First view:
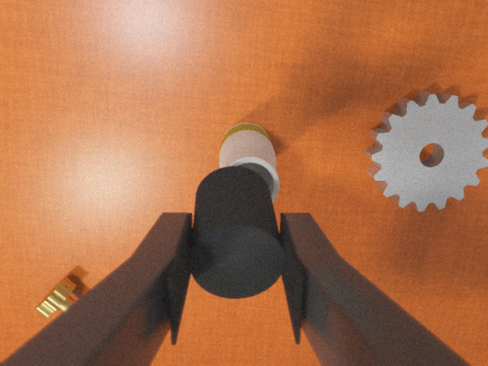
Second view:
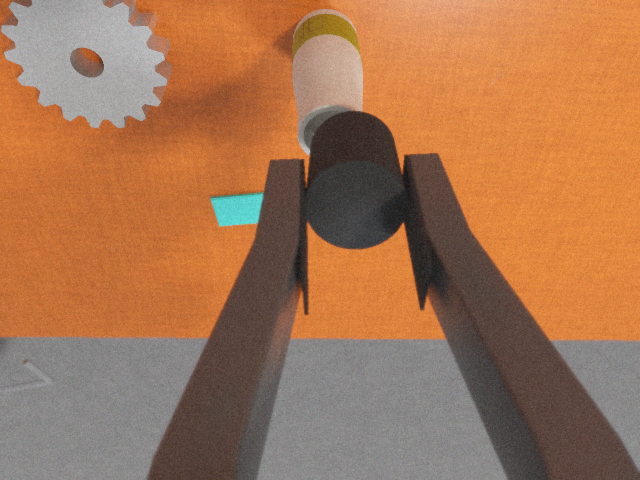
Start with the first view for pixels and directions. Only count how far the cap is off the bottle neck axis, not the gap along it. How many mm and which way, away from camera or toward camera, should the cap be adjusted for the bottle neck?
0.9 mm toward the camera.

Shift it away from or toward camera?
Toward

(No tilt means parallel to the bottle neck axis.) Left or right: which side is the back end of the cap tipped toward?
Right

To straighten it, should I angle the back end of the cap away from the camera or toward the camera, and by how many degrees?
Toward the camera, 12 degrees

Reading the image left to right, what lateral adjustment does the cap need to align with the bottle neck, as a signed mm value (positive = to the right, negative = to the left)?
+5.2 mm

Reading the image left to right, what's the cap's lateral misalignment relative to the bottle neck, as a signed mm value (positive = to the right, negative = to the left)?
-5.2 mm

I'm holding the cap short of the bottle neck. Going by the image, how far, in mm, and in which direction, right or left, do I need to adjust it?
5.2 mm, right
